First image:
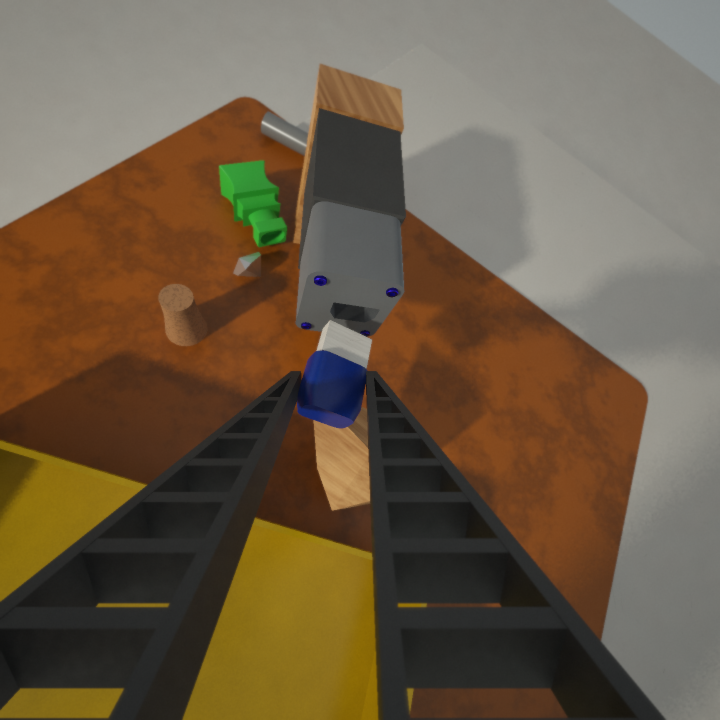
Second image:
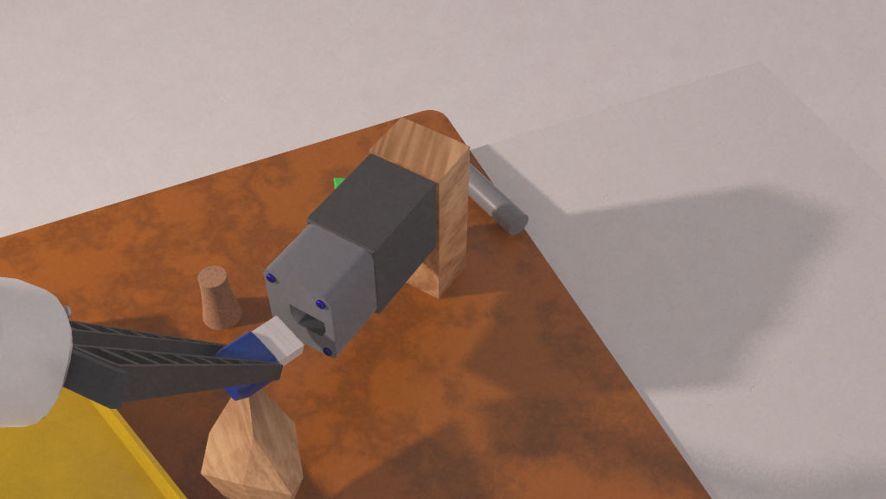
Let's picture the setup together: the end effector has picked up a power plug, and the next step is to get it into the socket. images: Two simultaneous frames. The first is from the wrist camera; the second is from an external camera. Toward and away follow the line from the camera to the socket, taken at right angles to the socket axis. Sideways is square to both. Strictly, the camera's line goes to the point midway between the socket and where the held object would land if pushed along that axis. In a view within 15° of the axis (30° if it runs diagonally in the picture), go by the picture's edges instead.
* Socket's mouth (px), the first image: [353, 313]
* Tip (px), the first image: [345, 336]
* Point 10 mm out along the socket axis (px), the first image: [353, 332]
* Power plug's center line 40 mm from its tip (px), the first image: [326, 414]
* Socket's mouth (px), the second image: [308, 321]
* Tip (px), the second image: [289, 336]
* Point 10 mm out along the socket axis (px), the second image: [296, 335]
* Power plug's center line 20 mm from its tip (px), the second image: [258, 357]
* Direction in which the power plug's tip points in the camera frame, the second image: [0.69, -0.47, 0.54]
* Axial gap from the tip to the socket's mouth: 12 mm
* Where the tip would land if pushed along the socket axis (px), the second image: [303, 321]
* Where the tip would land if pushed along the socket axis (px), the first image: [345, 314]
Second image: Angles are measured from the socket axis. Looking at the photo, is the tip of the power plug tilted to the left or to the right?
To the right.
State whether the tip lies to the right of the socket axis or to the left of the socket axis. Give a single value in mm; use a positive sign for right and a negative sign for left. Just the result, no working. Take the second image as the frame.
-2
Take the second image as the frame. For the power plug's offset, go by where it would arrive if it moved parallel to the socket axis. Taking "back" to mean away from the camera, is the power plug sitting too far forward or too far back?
too far back
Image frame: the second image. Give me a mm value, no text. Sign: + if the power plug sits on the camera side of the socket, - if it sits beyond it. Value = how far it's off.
-3
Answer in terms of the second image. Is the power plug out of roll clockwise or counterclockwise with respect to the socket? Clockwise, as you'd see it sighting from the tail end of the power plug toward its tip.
Clockwise
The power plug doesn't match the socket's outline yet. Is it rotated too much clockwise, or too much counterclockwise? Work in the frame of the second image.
It's rotated too much clockwise.
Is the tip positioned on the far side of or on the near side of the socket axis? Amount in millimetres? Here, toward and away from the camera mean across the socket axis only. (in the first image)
Far side, 1 mm
